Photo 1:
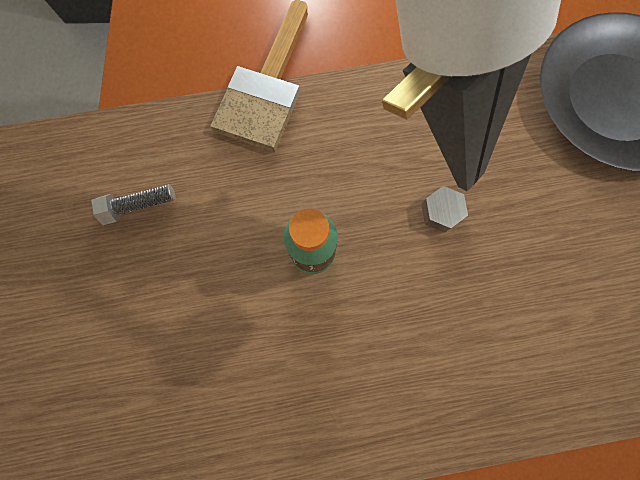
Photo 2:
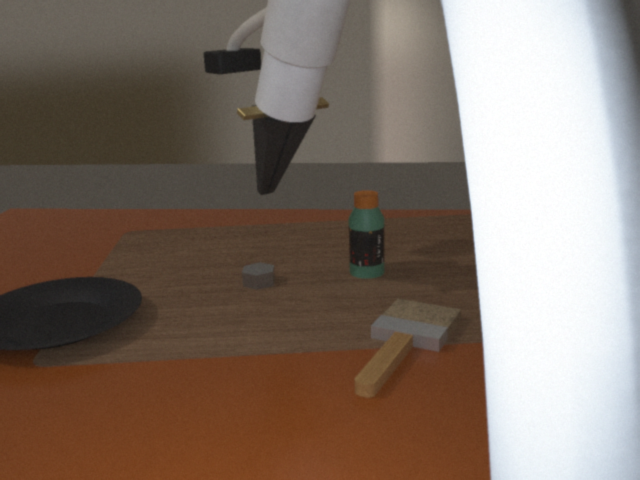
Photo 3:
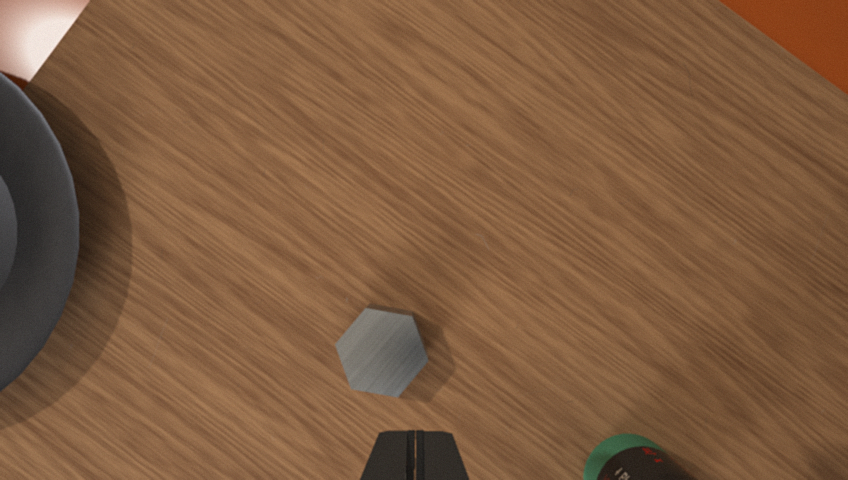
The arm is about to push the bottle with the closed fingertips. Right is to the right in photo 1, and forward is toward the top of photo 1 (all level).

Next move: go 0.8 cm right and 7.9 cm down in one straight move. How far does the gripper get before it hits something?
All the way
